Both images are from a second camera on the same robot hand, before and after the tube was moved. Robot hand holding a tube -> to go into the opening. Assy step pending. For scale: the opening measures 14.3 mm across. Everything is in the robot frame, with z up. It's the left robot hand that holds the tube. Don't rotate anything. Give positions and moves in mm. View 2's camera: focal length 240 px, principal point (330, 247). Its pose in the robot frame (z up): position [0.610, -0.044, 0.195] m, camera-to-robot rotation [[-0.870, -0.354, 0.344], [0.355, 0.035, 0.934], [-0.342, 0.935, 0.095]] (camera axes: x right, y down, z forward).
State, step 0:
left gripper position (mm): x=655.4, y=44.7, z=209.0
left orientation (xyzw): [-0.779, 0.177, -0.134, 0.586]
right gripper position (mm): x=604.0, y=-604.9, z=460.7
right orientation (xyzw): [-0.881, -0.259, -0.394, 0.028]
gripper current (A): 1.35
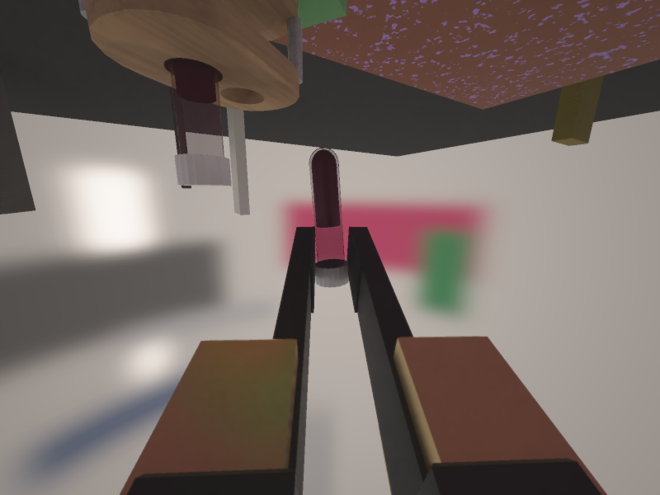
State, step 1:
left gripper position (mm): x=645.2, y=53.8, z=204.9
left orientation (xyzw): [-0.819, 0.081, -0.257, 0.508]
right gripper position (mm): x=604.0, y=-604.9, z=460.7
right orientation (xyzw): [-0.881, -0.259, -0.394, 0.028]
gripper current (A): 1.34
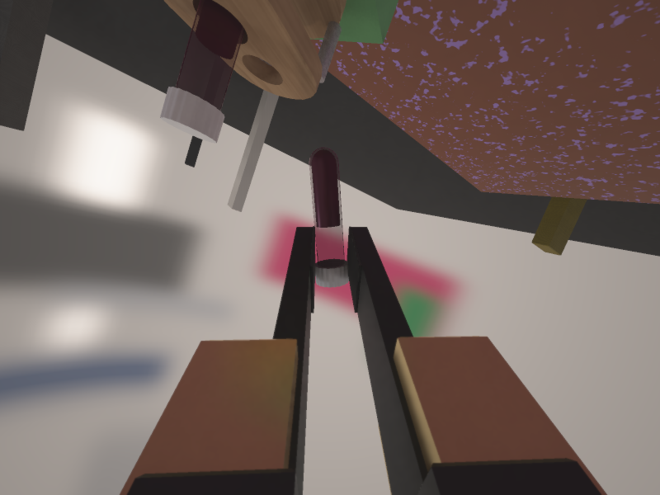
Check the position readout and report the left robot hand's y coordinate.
53.8
